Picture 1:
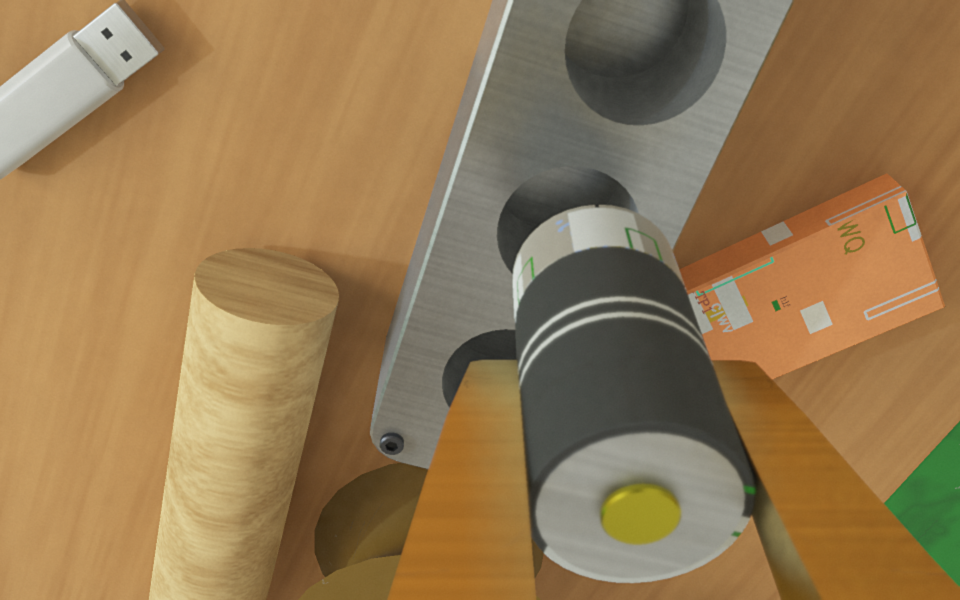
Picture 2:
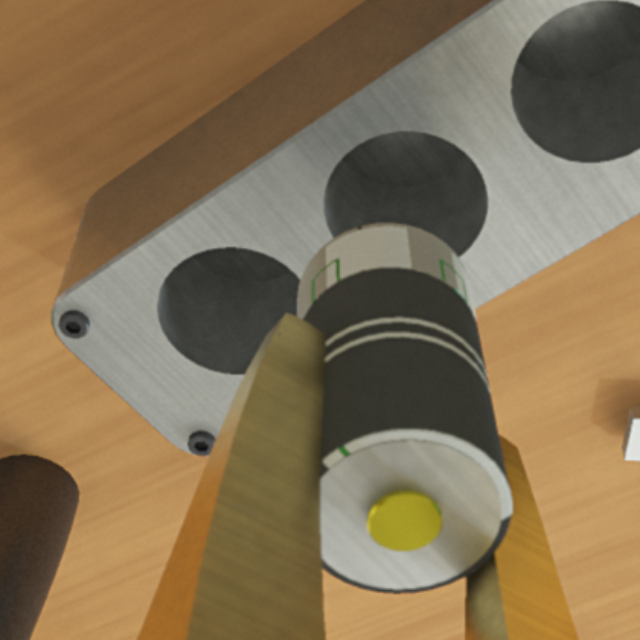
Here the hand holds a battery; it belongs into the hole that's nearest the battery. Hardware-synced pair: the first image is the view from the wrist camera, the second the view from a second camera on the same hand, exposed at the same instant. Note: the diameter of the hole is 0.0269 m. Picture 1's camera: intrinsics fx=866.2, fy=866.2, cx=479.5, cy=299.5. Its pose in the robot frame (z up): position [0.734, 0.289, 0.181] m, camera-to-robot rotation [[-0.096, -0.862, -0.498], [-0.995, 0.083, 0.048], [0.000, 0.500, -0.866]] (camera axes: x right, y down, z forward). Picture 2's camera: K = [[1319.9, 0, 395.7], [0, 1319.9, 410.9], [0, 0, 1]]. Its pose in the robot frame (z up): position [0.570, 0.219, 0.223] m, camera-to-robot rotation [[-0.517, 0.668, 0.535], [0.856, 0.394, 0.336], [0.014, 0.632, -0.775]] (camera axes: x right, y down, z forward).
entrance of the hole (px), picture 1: (568, 233)
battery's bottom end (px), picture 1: (593, 275)
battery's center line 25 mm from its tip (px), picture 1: (612, 372)
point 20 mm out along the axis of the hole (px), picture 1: (579, 286)
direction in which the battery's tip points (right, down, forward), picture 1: [0.01, -0.55, 0.83]
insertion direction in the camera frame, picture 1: [0.00, -0.50, 0.87]
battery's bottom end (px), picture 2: (384, 298)
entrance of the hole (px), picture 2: (405, 206)
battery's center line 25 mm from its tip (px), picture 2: (393, 395)
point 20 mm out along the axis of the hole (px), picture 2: (408, 273)
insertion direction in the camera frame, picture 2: [-0.01, -0.63, 0.78]
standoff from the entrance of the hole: 24 mm
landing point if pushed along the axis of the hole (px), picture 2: (383, 217)
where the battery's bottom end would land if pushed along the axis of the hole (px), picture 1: (578, 214)

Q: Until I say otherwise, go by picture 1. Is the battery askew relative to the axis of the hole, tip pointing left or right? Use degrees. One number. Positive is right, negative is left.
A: 1

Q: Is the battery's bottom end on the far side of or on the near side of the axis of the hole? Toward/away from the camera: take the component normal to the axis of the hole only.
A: near side

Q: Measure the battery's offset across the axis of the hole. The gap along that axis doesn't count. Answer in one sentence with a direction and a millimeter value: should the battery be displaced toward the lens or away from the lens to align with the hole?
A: It should be displaced 3 mm away from the lens.

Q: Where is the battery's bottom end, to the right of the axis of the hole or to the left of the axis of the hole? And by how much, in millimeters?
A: 3 mm right

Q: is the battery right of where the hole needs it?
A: yes

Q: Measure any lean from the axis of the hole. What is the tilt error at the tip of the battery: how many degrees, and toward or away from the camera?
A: 3° toward the camera

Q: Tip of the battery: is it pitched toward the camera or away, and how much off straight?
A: Toward, 3°
